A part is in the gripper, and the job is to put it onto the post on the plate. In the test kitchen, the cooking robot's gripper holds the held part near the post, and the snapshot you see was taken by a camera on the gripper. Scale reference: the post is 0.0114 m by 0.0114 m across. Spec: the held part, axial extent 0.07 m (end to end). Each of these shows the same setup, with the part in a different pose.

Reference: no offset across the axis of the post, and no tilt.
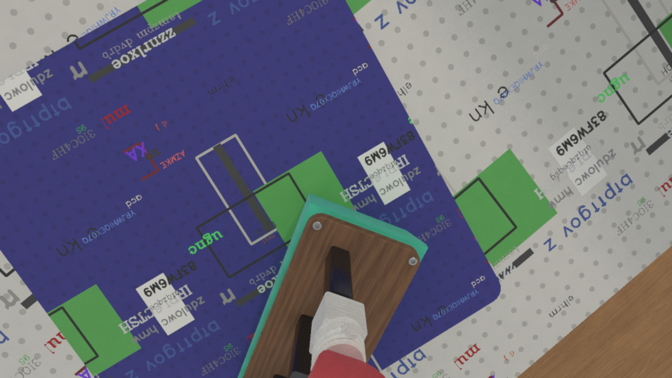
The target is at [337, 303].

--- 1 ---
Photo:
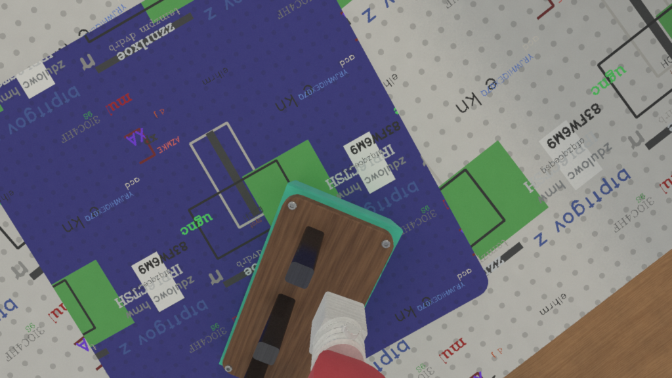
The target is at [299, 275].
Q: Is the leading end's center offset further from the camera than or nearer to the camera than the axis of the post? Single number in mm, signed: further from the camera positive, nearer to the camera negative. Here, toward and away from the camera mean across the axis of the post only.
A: 5
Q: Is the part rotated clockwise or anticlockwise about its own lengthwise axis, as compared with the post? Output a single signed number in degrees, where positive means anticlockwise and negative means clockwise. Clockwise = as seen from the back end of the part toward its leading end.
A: 0
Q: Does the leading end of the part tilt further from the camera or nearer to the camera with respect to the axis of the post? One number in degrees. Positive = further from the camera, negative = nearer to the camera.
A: -1
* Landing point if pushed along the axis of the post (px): [340, 294]
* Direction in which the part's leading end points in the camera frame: [0.00, -0.31, 0.95]
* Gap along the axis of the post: 14 mm

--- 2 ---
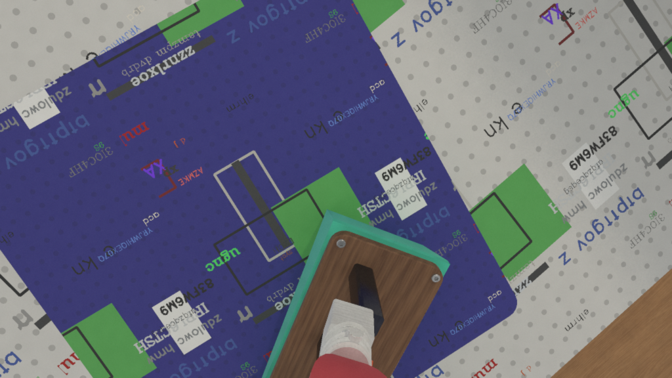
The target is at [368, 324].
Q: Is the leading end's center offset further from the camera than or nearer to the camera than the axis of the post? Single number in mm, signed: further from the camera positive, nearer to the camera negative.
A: -5
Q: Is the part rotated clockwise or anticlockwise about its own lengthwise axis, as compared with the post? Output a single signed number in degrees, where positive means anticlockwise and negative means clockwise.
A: 6
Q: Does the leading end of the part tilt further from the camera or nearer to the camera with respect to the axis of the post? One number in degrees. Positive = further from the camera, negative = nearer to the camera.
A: 3
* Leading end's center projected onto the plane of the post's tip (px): [347, 316]
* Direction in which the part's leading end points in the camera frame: [0.07, -0.25, 0.96]
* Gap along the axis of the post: 3 mm

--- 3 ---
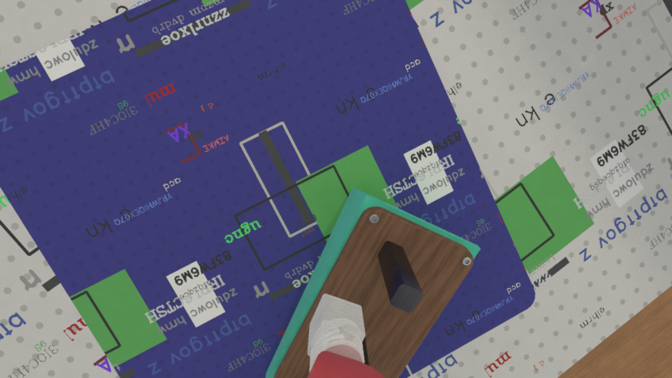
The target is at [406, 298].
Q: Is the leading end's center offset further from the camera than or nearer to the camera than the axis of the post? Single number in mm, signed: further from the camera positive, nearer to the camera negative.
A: 2
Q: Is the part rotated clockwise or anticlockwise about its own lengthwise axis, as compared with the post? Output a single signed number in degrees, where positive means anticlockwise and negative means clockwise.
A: 4
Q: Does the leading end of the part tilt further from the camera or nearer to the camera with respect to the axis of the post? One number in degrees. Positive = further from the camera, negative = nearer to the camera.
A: 0
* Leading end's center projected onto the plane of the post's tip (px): [335, 313]
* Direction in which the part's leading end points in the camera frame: [-0.02, -0.29, 0.96]
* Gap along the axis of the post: 1 mm

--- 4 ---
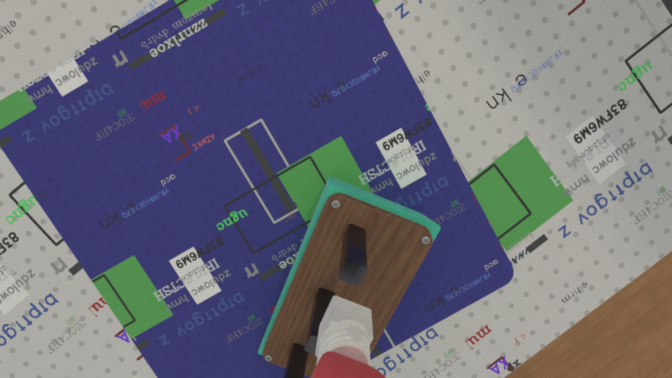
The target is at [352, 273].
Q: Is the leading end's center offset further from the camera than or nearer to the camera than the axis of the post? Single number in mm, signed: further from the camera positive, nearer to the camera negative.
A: 7
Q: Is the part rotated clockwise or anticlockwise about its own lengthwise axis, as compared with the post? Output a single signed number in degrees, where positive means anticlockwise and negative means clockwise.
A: 0
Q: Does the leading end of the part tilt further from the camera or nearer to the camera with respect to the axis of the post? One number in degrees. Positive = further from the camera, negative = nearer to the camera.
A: 3
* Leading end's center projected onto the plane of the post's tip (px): [346, 286]
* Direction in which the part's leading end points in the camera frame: [0.05, -0.27, 0.96]
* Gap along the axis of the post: 23 mm

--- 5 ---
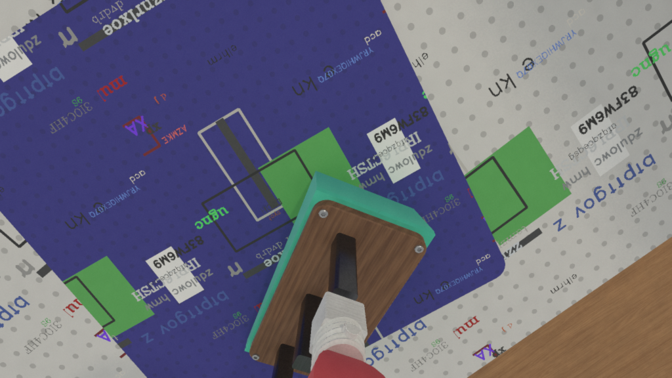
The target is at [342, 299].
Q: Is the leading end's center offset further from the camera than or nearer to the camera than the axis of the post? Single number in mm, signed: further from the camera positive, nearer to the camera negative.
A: -1
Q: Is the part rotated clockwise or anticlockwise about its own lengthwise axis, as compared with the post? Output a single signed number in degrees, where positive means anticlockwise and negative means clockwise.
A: 1
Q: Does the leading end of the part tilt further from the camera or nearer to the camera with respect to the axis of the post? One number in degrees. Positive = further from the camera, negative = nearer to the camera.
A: 9
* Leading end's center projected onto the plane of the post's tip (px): [338, 298]
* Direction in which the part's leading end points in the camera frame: [0.00, -0.31, 0.95]
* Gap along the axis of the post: 9 mm

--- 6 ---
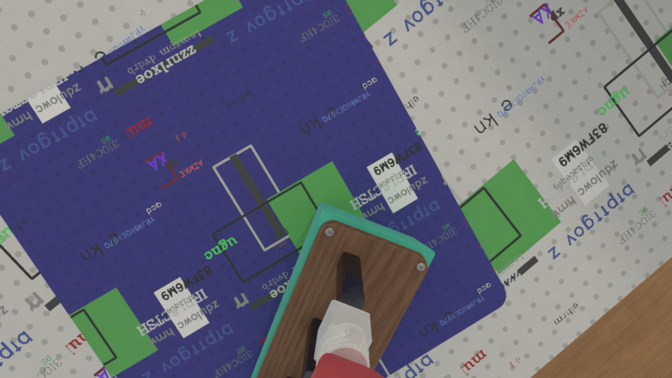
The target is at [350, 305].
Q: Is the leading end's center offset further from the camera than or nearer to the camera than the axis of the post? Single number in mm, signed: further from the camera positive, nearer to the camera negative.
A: -1
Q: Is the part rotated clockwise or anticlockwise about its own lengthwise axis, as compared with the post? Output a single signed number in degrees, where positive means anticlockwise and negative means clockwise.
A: 0
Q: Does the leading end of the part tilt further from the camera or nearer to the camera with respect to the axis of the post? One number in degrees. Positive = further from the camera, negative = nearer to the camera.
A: 3
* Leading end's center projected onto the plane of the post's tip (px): [343, 303]
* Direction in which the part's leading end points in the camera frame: [0.04, -0.23, 0.97]
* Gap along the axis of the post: 14 mm

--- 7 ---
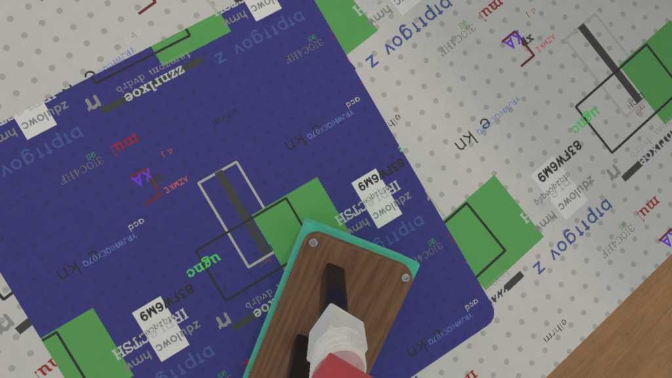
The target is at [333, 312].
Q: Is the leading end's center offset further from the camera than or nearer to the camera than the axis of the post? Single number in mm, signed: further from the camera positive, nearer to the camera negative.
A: 1
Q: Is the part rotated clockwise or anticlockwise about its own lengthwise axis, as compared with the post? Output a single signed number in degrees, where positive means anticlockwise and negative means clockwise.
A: -12
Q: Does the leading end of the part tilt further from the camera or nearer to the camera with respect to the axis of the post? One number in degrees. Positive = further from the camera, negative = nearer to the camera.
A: 0
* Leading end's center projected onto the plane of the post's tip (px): [336, 315]
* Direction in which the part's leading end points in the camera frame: [-0.01, -0.19, 0.98]
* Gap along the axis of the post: 11 mm
